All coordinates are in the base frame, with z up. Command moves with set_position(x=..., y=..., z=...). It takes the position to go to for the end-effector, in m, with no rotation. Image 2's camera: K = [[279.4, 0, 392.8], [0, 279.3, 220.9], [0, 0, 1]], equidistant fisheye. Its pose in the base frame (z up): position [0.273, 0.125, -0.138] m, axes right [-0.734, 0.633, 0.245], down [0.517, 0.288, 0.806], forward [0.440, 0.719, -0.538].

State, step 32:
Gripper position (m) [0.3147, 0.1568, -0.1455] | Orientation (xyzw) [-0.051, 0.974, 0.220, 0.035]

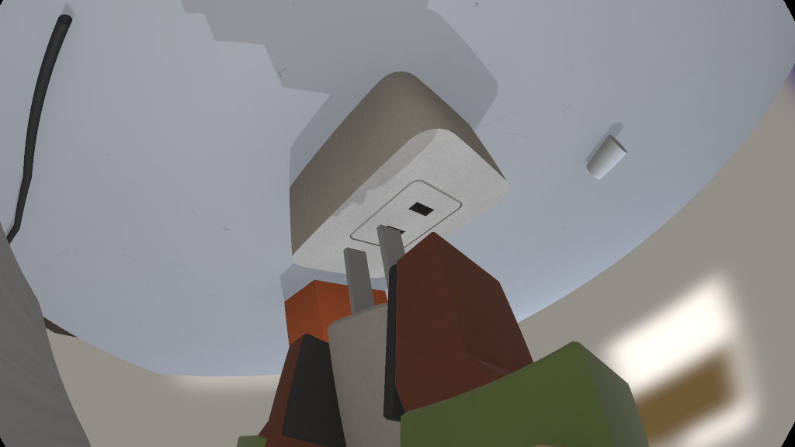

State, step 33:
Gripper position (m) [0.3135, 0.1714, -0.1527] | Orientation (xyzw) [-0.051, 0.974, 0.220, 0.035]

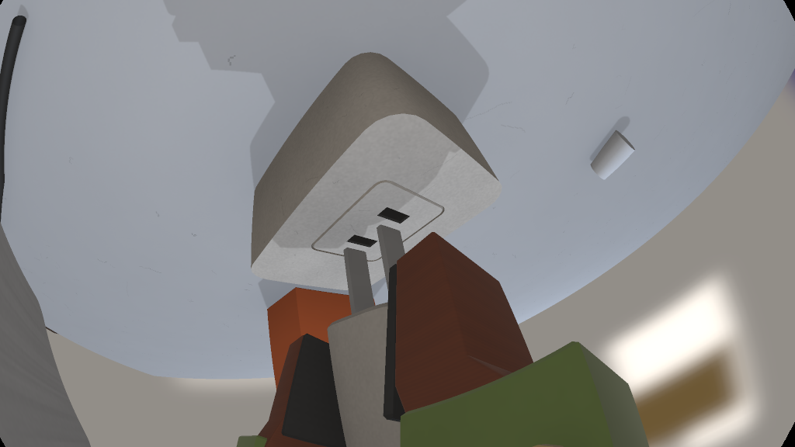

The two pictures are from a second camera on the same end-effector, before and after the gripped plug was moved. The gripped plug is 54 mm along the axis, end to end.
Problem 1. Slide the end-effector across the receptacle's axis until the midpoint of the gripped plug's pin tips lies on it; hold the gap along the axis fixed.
set_position(x=0.3132, y=0.1749, z=-0.1527)
